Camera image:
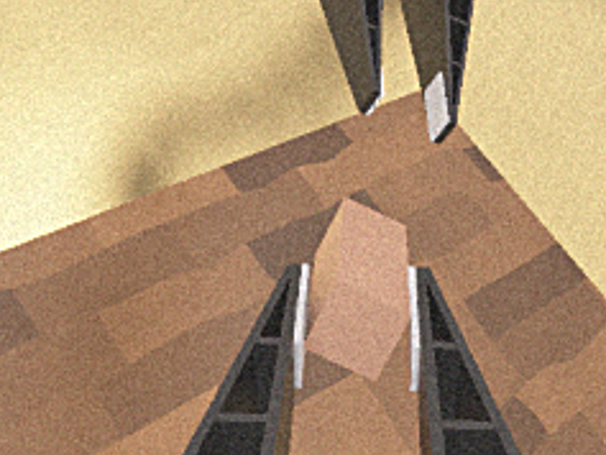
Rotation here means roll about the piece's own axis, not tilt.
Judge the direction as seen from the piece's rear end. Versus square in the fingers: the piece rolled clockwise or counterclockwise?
clockwise
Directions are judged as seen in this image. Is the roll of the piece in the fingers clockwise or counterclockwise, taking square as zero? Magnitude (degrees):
clockwise, 25.5°
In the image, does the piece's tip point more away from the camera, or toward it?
away
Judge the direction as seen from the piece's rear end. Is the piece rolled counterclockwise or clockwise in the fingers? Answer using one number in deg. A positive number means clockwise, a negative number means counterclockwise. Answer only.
25.5
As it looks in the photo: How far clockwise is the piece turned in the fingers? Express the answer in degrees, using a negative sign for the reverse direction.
25.5
